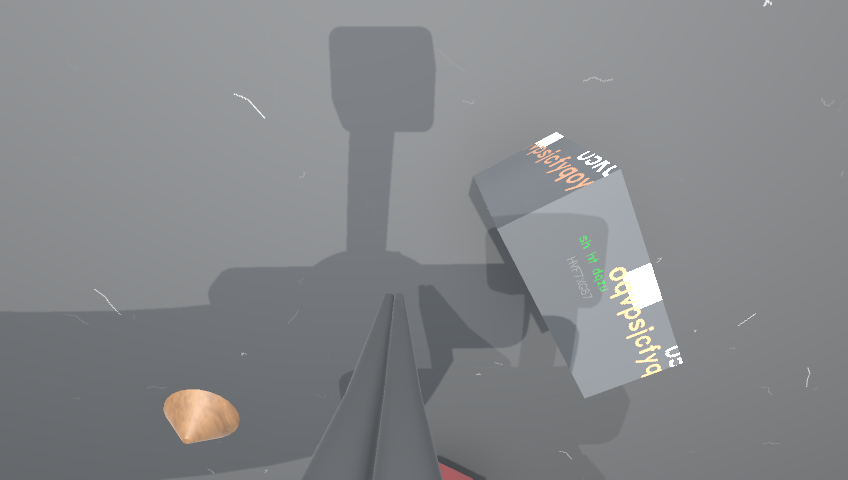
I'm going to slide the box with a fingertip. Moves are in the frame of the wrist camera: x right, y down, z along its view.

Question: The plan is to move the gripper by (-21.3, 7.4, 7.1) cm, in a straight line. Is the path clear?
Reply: Yes

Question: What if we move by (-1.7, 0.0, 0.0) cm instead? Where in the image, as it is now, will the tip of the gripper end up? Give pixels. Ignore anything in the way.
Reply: (350, 305)

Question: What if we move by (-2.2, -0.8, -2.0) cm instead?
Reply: (321, 293)

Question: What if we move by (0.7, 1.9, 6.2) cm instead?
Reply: (417, 320)

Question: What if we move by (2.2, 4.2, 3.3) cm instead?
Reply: (447, 383)

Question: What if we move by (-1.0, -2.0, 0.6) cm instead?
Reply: (369, 253)

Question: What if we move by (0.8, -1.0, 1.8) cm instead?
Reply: (418, 273)

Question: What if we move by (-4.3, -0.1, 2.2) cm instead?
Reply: (299, 293)
